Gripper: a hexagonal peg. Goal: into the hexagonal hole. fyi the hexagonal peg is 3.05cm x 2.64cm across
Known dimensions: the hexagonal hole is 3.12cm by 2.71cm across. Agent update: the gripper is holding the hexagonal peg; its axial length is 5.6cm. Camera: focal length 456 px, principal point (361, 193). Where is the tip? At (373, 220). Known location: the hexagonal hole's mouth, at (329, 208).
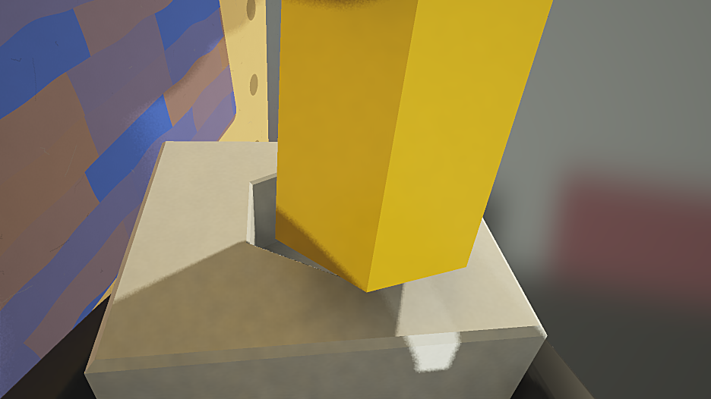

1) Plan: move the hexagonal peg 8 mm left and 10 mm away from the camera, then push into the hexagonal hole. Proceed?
No. Swing the hexagonal peg's tail end 5° toward the camera, pivoting on its tip. Turn it 14° counterclockwise, as seen from its tail end. Then make that move, and guide it straight in.

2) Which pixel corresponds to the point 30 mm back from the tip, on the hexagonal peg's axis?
(409, 12)

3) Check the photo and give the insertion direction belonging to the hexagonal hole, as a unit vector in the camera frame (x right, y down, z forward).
[-0.10, 0.79, 0.61]

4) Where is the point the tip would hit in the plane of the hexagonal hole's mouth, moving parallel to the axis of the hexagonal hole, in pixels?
(368, 254)

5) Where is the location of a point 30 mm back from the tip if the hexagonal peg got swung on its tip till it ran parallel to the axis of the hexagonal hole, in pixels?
(406, 18)

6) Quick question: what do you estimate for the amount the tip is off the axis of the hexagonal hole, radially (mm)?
13 mm
